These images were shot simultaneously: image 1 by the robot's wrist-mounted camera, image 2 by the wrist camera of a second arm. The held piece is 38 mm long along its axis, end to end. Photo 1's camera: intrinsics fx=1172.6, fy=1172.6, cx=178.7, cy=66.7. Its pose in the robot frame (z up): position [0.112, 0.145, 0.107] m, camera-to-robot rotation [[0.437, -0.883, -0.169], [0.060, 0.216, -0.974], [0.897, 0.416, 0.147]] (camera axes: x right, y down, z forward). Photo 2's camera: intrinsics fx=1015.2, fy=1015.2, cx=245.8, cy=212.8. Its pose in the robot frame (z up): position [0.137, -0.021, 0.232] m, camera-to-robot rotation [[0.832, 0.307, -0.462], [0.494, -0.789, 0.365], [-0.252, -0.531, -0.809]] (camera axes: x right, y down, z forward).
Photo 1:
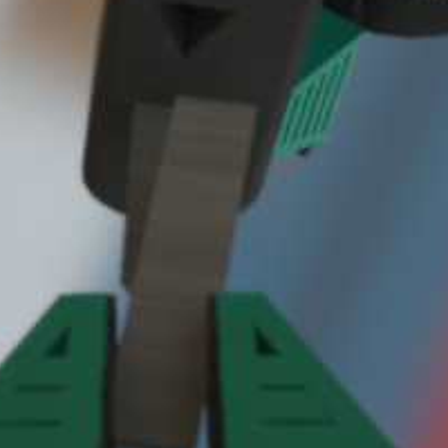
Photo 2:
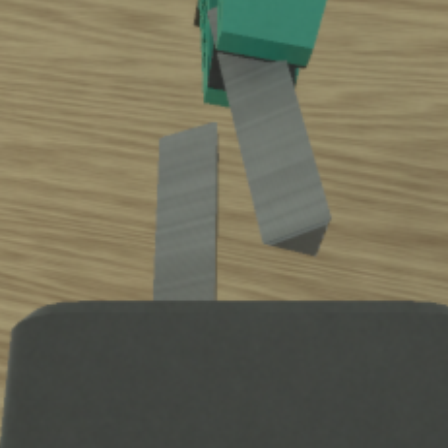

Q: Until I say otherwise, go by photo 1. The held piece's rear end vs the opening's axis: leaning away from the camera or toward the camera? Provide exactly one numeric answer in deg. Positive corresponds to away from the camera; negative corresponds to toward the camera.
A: 10.1
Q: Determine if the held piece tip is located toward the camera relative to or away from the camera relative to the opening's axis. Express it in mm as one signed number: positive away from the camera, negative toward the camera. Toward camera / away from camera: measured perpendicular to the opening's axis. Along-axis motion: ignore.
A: 3.6
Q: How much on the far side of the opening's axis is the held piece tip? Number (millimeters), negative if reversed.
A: 3.6
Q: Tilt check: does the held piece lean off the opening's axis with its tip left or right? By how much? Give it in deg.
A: Right, 8.8 degrees
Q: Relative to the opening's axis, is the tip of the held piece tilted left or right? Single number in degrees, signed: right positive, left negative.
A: 8.8
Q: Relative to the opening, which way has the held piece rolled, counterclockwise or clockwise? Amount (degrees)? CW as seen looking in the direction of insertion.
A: Counterclockwise, 9.3 degrees
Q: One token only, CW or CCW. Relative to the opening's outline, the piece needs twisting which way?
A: CW
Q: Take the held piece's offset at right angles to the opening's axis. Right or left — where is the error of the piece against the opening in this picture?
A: Right
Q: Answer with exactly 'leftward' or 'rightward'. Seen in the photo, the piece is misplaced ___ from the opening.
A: rightward
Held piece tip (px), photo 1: (216, 112)
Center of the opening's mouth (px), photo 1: (189, 24)
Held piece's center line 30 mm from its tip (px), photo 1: (164, 372)
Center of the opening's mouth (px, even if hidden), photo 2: (330, 336)
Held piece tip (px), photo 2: (304, 242)
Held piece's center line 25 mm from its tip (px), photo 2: (261, 80)
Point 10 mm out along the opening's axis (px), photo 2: (328, 257)
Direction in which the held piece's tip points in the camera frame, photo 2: [0.20, 0.83, -0.52]
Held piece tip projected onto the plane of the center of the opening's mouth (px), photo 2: (306, 326)
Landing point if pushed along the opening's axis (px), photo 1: (217, 49)
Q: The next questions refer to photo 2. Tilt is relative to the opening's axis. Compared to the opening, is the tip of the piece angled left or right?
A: Right.
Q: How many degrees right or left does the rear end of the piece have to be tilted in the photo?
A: 11.8° right.
